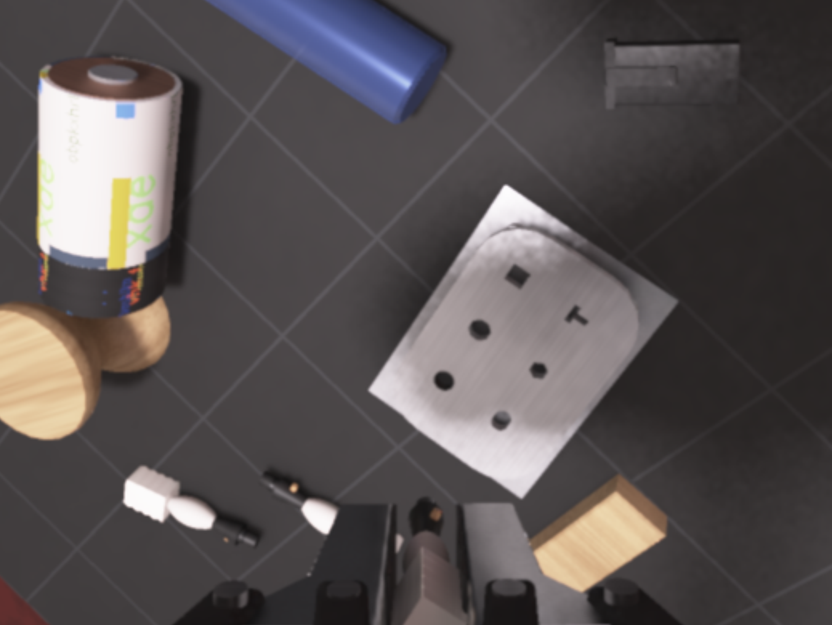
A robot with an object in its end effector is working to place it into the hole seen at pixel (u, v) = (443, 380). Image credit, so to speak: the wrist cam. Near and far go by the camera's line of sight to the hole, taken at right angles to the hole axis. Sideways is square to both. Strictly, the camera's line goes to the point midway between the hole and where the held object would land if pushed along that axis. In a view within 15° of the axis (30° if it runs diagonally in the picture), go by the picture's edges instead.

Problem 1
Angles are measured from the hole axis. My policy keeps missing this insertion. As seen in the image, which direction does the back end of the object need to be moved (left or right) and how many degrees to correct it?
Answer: Left, 8 degrees
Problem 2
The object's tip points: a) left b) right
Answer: a
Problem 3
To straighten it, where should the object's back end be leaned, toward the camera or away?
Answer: It should be leaned away from the camera.
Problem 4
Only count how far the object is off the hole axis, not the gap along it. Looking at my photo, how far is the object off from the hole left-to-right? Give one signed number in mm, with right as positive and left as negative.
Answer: +8.3 mm
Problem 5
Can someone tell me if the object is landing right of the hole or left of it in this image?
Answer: It's landing right of it.
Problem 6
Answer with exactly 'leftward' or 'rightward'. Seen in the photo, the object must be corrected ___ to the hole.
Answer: leftward
